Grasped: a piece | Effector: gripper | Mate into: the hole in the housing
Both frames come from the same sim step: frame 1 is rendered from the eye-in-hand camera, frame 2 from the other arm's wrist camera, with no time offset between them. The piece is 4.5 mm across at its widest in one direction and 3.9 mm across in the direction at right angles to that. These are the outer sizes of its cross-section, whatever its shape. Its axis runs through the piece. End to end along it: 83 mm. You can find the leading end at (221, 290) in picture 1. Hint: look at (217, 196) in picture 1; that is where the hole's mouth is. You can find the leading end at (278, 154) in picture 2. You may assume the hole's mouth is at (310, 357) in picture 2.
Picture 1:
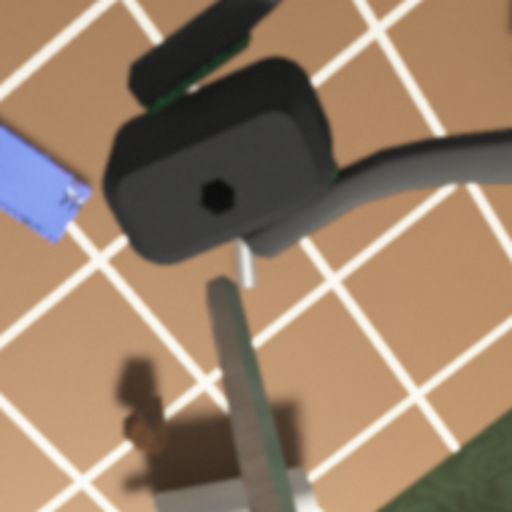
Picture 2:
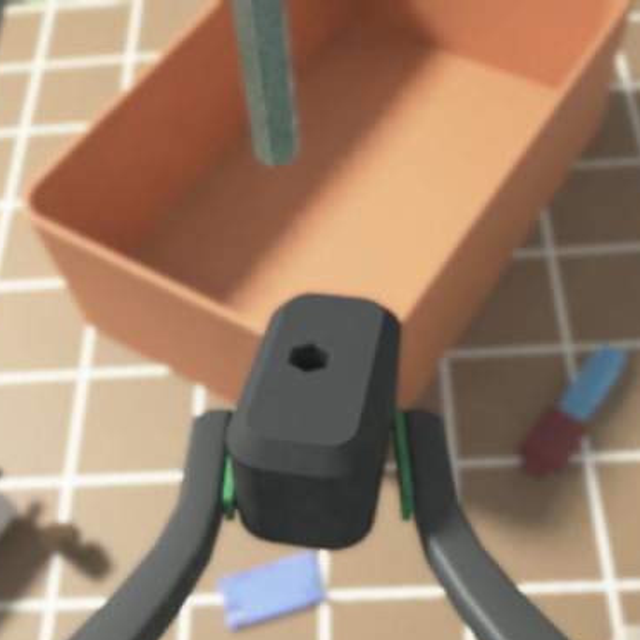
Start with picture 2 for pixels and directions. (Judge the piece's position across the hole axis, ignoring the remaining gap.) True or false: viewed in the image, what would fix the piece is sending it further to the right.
True
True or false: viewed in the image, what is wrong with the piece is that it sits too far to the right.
False
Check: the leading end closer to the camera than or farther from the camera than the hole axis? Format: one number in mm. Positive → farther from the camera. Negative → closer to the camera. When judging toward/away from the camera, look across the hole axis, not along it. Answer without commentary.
0.0
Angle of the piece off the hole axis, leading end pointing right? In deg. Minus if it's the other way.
3
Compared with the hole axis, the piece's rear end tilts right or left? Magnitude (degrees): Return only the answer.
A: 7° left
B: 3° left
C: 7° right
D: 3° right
B
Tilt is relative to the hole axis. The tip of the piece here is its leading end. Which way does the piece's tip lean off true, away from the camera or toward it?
Away
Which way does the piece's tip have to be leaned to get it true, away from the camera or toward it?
Toward
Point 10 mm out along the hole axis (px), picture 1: (214, 225)
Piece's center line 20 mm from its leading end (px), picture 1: (238, 363)
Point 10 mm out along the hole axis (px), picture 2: (307, 287)
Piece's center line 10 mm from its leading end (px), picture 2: (265, 53)
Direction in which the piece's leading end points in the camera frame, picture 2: [0.07, 0.56, 0.82]
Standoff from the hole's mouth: 25.6 mm
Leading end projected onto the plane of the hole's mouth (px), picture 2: (290, 358)
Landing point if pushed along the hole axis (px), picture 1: (228, 209)
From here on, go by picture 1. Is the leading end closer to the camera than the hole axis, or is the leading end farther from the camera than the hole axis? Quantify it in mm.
1.6 mm farther
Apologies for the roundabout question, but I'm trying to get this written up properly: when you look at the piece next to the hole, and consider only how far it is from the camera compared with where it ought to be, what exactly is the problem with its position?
It's too far from the camera
